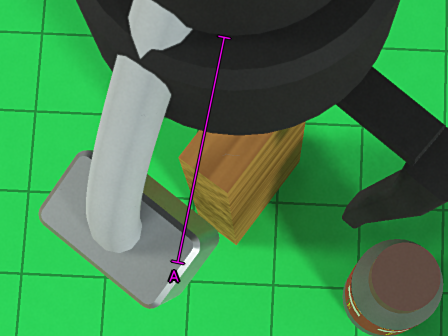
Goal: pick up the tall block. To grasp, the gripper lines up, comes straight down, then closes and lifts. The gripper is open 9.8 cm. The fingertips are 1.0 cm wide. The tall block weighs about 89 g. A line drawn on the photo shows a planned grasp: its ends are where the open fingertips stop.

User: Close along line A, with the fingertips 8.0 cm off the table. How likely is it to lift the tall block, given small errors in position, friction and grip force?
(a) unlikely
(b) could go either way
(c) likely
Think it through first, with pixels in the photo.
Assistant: Open fingertips: (177, 262) and (224, 37)
Way in: clear.
The fingers overlap it by 4.6 cm from their tips.
They meet a corner or a slope.
That's too steep for friction to hold.
Answer: a
